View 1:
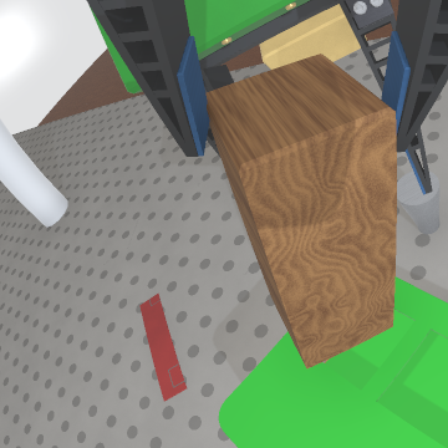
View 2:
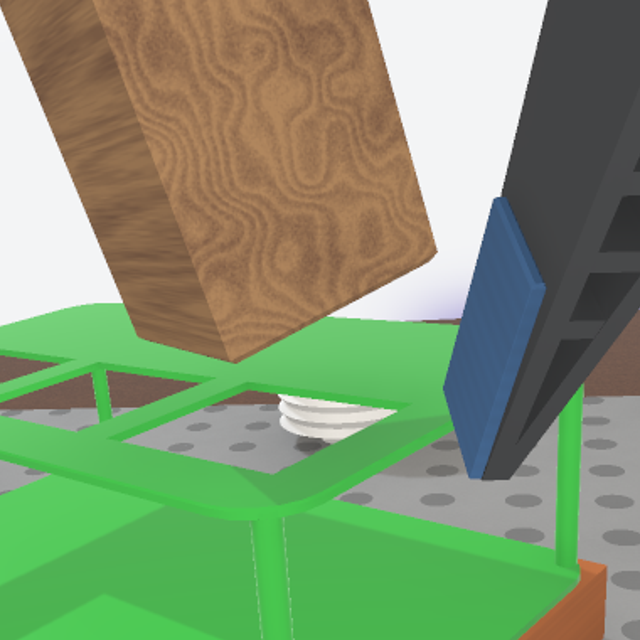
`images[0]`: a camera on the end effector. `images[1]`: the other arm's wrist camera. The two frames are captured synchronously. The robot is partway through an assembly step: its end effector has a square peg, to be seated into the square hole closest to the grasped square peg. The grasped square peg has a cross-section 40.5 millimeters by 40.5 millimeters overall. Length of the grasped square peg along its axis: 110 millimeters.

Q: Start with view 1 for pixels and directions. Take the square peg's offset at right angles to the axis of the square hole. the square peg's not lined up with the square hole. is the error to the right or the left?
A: to the left
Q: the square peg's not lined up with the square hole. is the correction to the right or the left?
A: to the right
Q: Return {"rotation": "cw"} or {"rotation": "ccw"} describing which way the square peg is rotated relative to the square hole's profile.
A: {"rotation": "cw"}
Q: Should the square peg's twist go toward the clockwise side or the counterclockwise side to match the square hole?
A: counterclockwise
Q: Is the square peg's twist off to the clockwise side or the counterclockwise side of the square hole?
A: clockwise
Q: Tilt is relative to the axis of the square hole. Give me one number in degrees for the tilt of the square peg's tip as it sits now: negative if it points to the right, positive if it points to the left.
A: +15°
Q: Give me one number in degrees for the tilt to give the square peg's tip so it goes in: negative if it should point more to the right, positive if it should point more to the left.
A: -15°
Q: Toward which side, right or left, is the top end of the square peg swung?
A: right
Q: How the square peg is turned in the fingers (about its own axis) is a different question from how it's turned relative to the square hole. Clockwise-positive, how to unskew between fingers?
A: +22°
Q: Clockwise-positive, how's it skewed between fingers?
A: -22°
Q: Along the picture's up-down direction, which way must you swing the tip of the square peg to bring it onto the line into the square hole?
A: Upward
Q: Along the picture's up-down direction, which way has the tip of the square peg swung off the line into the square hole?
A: Downward
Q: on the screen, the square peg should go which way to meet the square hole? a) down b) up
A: a
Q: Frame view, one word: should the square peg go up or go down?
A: down
